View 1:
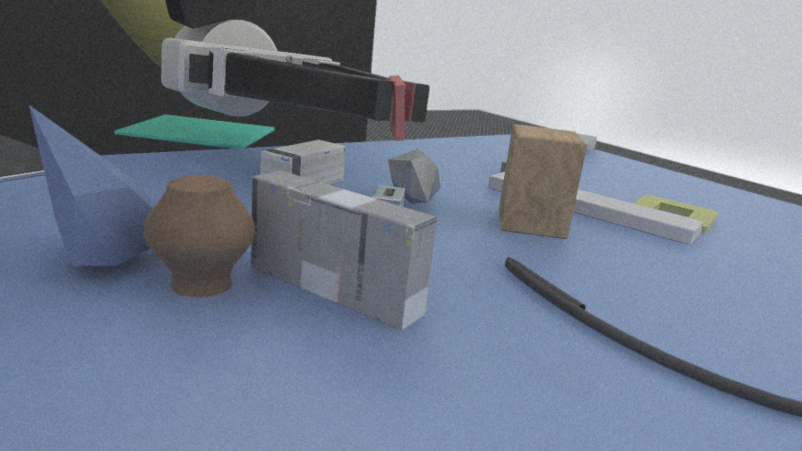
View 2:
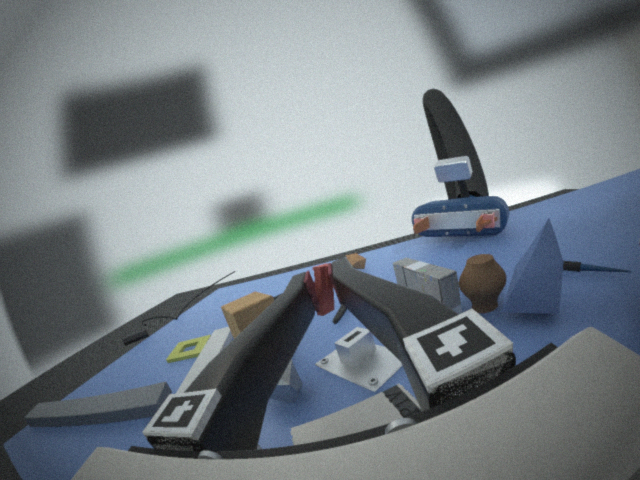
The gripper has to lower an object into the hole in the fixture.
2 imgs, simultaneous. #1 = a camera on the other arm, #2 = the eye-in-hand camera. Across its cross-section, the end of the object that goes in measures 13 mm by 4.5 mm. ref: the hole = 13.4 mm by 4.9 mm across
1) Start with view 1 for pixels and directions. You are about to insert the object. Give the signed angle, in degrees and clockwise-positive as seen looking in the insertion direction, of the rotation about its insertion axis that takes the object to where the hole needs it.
+20.1°
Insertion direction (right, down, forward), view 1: [-0.10, 0.94, 0.34]
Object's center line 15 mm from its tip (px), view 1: [397, 107]
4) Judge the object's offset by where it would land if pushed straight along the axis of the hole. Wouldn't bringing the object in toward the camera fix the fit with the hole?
Yes
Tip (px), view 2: [326, 312]
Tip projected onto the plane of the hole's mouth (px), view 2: [337, 347]
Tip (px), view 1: [397, 135]
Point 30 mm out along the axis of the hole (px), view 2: [341, 295]
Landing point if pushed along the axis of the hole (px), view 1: [392, 184]
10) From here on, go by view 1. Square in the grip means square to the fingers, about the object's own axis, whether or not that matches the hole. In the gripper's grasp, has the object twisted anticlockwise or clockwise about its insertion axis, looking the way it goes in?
Clockwise
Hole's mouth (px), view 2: [352, 336]
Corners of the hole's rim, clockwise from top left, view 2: [343, 340], [357, 330], [362, 331], [348, 342]
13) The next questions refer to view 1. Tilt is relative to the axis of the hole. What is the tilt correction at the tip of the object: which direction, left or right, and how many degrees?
Left, 5.2°
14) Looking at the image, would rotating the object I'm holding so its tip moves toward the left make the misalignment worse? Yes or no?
No
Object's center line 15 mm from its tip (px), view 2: [324, 288]
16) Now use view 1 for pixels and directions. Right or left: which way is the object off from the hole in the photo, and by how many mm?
Right, 1 mm
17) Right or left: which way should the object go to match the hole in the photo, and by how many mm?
Left, 1 mm
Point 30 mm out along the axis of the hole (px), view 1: [395, 132]
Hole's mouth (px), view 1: [389, 192]
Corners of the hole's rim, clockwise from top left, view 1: [386, 187], [395, 189], [392, 196], [382, 195]
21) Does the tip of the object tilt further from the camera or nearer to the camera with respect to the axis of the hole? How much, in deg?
12.8° further
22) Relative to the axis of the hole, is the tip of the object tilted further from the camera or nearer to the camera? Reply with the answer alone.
Further
